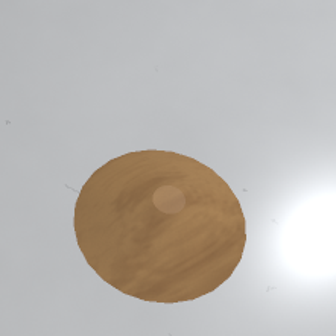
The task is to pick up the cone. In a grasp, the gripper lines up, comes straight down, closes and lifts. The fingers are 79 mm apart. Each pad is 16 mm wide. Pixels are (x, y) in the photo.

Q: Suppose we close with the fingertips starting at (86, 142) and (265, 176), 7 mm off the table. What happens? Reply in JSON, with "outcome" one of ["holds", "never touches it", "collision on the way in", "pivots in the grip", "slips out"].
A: {"outcome": "slips out"}
